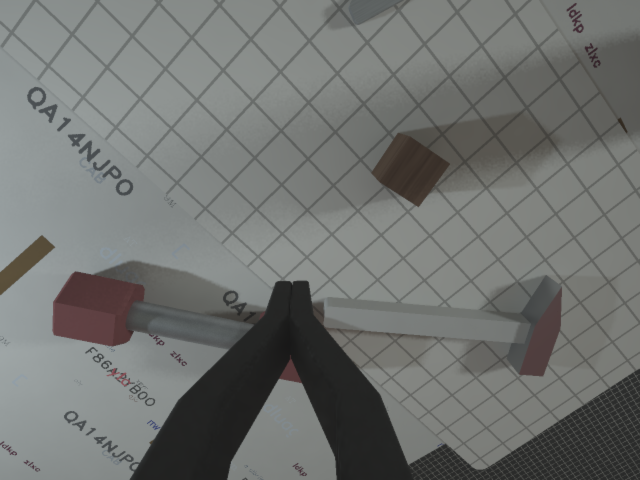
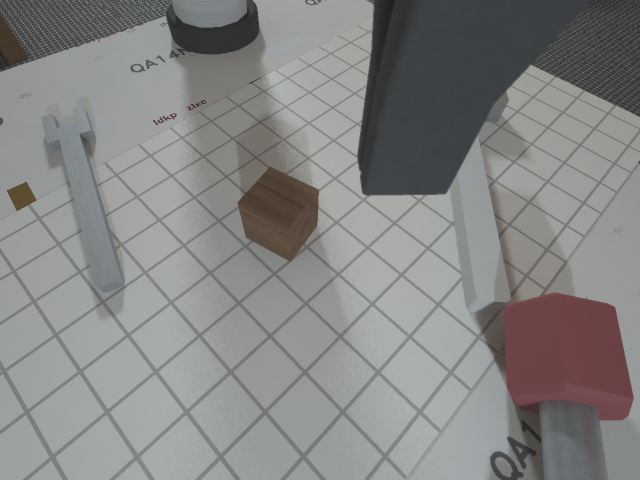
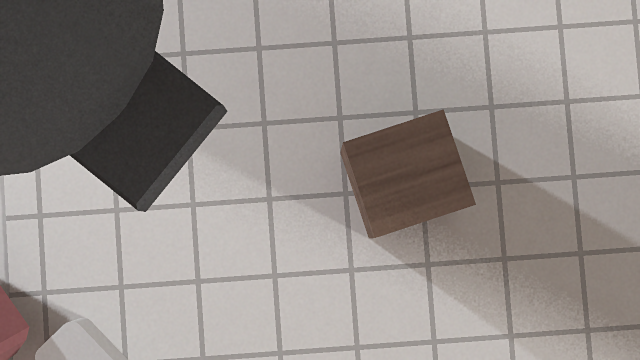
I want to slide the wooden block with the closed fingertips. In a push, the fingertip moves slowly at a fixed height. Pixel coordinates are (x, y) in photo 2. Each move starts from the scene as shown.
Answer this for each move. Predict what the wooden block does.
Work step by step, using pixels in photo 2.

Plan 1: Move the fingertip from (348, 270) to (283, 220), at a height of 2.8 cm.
Center of mass: (280, 214)
Looking along the push, its line passes 0.7 cm left of the center of mass.
Pushing on the left turns it clockwise.
Answer: It slides, and turns clockwise by about 30° (seen from above).

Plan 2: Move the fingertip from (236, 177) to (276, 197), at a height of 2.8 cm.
Center of mass: (280, 214)
Looking along the push, its line passes 0.5 cm left of the center of mass.
Pushing on the left turns it clockwise.
Answer: It slides, and turns clockwise by about 20° (seen from above).
